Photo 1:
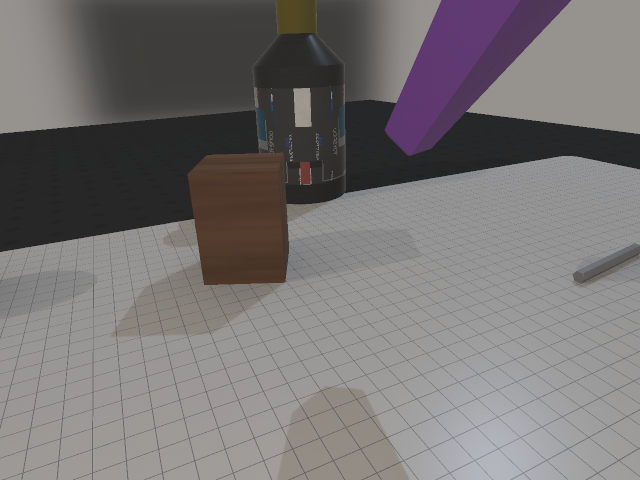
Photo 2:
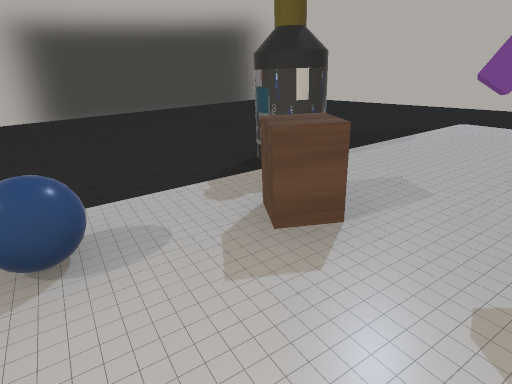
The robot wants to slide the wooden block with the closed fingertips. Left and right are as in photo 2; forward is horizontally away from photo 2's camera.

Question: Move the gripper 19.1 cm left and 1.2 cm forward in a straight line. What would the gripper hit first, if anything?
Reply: Nothing
